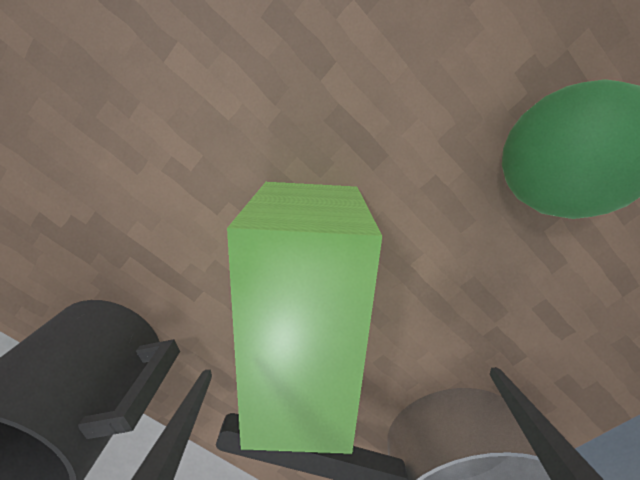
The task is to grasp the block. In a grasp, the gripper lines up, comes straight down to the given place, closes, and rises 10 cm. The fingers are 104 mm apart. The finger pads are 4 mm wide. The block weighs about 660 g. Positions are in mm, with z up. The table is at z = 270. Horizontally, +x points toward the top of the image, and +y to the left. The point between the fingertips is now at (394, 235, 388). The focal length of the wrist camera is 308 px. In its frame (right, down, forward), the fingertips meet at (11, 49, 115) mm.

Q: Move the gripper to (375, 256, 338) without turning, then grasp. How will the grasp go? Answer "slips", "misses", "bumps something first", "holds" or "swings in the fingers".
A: holds

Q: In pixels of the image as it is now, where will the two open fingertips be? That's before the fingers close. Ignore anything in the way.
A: (208, 328) and (398, 327)

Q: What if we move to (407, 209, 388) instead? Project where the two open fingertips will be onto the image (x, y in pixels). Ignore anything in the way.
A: (279, 346) and (570, 344)

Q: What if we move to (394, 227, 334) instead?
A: (258, 295) and (453, 293)
